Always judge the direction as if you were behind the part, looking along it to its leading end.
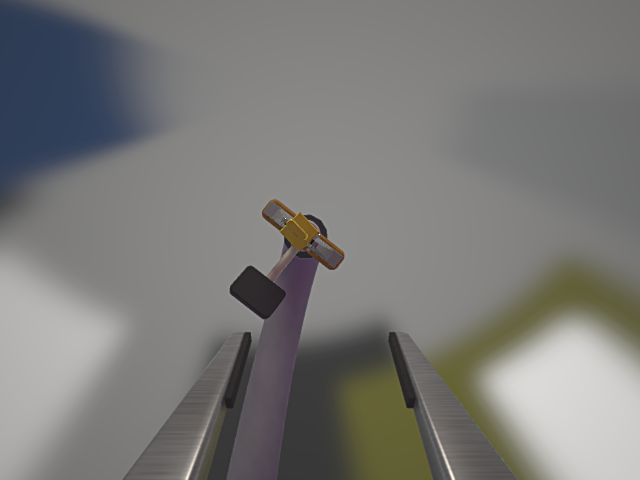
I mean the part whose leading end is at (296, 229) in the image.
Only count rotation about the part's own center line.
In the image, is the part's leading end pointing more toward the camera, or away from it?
Toward

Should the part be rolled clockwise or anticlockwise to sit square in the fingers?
Clockwise
